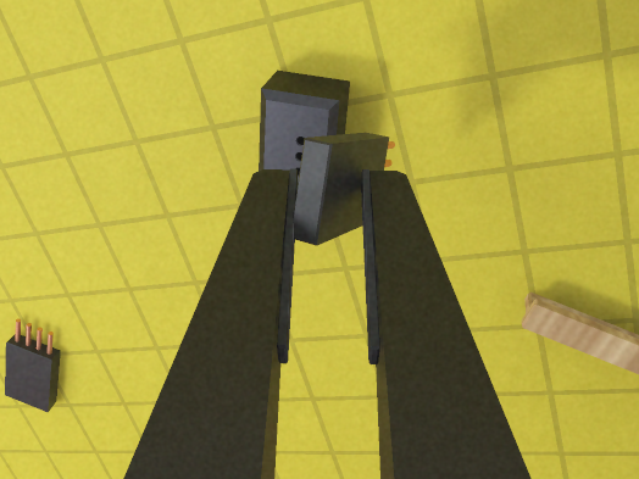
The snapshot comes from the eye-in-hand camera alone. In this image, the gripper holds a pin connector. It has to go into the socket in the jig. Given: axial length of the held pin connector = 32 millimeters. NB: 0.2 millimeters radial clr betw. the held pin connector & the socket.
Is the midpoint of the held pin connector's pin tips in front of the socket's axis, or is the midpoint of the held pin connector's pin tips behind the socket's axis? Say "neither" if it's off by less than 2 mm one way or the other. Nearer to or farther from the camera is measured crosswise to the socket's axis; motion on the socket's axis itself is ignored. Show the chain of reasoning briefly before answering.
Leading end at (387, 171), socket at (299, 164)
Gap along the axis ≈ 3.3 mm
Pushed straight in, it lands at (389, 164)
Its miss has a component of 36.0 px toward the viewer
Scale that way ≈ 4.4 px/mm
Offset = 36.0 / 4.4 = 8.2 mm
So: In front
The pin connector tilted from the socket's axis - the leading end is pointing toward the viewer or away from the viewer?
Away
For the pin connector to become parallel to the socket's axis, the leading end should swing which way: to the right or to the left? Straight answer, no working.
Left
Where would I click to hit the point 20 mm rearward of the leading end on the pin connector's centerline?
(344, 183)
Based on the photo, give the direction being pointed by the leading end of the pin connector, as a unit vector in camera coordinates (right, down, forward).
[0.44, -0.05, 0.90]
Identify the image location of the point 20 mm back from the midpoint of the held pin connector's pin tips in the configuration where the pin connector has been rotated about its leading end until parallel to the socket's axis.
(370, 229)
